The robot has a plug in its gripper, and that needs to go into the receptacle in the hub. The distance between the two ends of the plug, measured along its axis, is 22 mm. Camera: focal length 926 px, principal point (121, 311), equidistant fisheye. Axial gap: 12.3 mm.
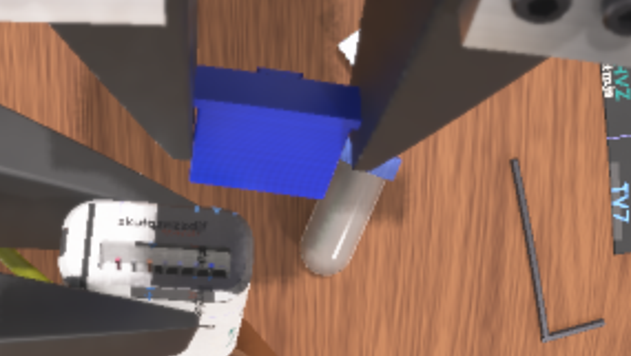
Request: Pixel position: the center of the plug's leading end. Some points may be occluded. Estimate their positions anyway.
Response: (257, 177)
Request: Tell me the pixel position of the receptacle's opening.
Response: (164, 258)
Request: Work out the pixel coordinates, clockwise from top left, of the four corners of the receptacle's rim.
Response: (100, 238), (231, 247), (229, 278), (97, 269)
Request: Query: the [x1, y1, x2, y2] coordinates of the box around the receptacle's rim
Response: [97, 238, 231, 278]
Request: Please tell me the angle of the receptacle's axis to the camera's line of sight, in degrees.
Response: 25°
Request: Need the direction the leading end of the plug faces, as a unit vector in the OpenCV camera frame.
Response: [0.00, 0.37, 0.93]
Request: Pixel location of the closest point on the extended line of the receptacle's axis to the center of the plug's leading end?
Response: (165, 222)
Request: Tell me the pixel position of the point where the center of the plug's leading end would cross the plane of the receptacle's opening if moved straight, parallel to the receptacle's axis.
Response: (250, 215)
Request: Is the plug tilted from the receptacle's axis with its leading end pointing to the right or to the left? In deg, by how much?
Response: Left, 2°
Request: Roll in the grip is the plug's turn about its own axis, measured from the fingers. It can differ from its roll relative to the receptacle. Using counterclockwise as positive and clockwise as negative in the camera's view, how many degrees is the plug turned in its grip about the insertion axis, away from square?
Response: -3°
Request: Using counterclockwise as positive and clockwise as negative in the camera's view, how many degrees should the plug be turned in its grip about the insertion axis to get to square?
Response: +3°
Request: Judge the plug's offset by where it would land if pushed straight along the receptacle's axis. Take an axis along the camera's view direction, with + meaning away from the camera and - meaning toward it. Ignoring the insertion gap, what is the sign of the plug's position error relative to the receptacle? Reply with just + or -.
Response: +
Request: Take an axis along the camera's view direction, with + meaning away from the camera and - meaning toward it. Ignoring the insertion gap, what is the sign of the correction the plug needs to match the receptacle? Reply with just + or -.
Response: -
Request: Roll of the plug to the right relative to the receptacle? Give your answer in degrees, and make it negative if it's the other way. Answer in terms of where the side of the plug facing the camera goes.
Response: -3
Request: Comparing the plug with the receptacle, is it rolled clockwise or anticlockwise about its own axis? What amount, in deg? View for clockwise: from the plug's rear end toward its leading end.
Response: Clockwise, 3°
